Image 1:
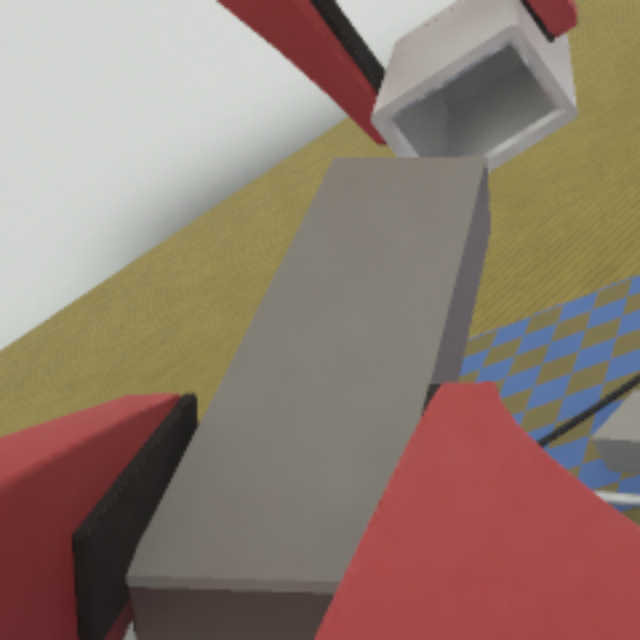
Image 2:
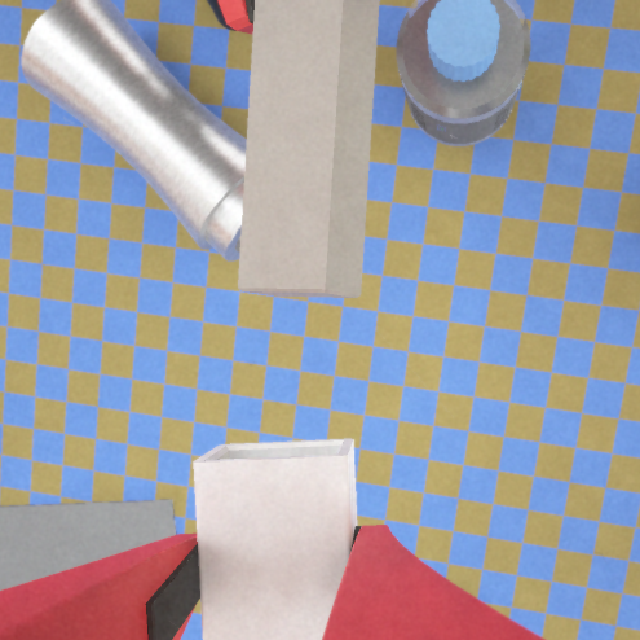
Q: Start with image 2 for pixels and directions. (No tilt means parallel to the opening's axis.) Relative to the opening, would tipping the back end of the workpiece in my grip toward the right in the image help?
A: No
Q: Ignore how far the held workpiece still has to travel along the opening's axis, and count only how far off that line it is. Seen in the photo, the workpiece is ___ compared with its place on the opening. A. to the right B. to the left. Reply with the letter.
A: A
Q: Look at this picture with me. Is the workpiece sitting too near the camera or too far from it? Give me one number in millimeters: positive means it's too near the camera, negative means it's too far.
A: +4.4 mm
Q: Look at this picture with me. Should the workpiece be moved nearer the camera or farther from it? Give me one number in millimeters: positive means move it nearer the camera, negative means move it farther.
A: -4.4 mm
